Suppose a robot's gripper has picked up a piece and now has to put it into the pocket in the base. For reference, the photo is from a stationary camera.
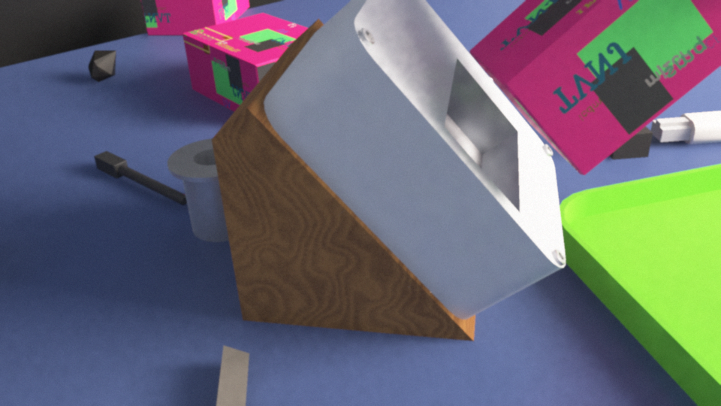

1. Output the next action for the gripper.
Swing the piece's back end 6° down in the image and 14° towards the camera, pivoting on its leading end. Shift the piece 1 mm up in the image and 6 mm away from the camera. Then slide it straight in.
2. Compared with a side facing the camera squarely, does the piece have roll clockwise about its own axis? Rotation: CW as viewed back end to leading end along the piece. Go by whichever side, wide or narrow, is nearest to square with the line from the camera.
no
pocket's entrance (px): (485, 129)
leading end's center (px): (519, 108)
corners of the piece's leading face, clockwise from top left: (469, 53), (505, 87), (580, 174), (530, 123)
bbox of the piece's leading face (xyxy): [469, 53, 580, 174]
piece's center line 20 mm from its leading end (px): (569, 65)
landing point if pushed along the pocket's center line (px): (482, 133)
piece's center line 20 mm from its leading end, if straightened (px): (573, 71)
